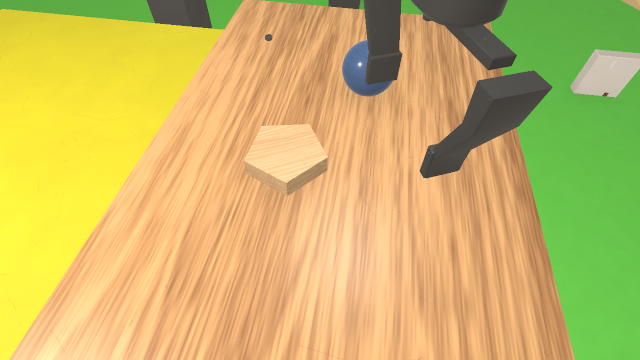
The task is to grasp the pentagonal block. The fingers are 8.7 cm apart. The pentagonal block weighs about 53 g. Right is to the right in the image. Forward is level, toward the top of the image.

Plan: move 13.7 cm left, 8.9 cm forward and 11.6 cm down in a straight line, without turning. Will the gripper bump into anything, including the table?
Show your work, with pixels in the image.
Path of the gripper's tip: (406, 120) to (248, 143)
Height above the table: 11.1 cm to -0.5 cm
After 15.7 cm, a finger hits the pentagonal block at (293, 170).
Answer: Yes
